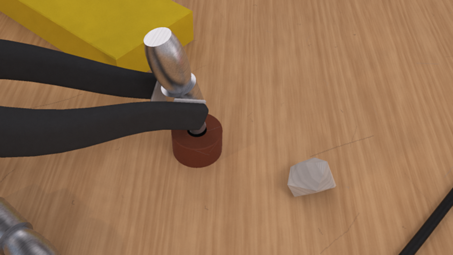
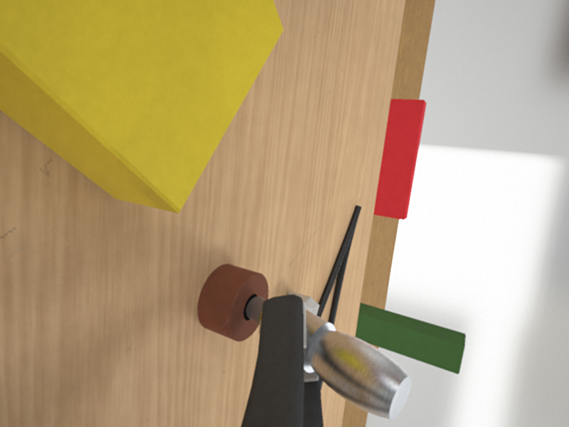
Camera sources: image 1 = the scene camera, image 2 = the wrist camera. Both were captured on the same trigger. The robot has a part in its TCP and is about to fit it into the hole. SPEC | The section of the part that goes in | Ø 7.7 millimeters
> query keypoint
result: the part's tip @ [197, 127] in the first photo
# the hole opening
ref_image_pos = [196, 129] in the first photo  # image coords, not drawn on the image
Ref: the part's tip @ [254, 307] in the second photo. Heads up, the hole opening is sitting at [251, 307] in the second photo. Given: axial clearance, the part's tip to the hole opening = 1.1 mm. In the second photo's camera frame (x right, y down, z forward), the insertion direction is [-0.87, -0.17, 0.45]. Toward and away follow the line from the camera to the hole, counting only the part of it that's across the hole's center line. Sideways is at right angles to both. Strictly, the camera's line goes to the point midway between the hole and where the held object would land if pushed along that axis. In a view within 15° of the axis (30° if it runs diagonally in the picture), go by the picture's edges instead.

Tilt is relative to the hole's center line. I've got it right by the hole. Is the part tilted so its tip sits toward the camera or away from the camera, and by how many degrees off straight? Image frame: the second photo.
Tip away from the camera, 12°

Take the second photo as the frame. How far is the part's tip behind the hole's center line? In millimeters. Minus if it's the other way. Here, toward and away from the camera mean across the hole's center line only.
0.2

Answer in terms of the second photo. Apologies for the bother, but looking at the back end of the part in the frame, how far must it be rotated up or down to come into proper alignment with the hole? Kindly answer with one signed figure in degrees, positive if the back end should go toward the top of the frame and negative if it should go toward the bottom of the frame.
+9°

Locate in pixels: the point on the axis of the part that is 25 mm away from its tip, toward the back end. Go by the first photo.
[180, 87]

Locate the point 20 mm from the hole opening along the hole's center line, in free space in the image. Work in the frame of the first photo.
[195, 96]

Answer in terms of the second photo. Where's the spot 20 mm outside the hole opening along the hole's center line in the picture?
[306, 326]

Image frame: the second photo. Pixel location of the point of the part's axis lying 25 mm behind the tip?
[313, 343]

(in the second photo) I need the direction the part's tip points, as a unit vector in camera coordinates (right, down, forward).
[-0.71, -0.24, 0.66]

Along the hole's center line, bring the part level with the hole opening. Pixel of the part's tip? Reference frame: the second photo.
[251, 306]

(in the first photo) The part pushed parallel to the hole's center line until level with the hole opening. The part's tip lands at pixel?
[197, 129]

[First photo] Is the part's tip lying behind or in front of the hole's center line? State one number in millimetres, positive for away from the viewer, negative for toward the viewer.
0.2

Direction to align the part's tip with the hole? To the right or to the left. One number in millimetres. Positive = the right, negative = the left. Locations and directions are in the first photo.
-0.4
